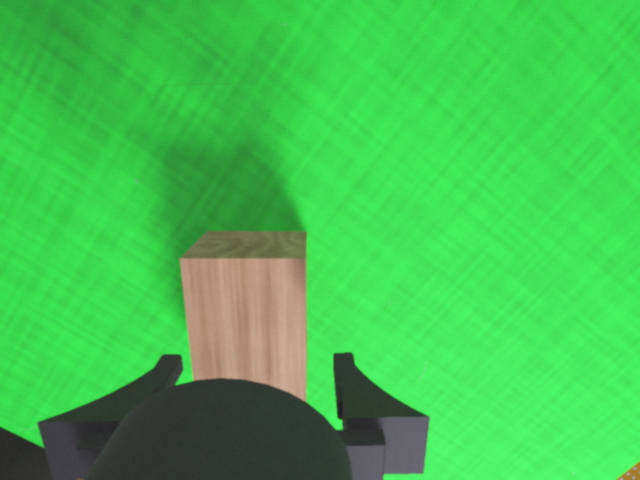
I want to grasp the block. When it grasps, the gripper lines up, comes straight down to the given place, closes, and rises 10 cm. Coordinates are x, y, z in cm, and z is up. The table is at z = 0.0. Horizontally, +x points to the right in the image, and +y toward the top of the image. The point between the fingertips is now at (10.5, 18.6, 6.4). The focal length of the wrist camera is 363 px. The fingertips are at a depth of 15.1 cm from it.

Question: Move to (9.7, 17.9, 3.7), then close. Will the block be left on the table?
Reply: No

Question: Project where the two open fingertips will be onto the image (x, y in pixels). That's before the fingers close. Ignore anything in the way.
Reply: (185, 341) and (312, 340)

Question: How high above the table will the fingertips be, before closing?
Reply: 3.7 cm

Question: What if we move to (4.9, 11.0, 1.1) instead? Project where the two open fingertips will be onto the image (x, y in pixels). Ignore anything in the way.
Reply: (134, 417) and (236, 415)

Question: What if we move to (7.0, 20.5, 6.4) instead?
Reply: (87, 323) and (244, 322)

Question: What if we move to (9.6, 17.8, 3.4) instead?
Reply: (187, 339) and (312, 338)

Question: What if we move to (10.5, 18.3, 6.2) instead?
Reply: (185, 367) and (332, 365)

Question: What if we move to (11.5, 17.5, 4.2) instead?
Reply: (222, 353) and (351, 351)

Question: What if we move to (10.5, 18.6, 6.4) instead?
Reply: (181, 362) and (331, 360)

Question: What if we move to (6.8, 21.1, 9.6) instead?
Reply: (16, 358) and (218, 356)
